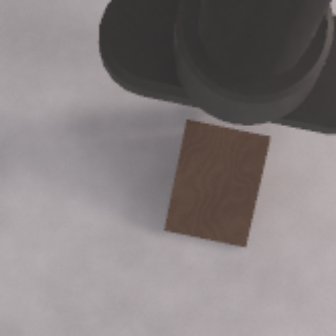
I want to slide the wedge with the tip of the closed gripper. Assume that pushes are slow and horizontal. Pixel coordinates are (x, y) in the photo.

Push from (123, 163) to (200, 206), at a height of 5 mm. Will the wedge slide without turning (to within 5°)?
No
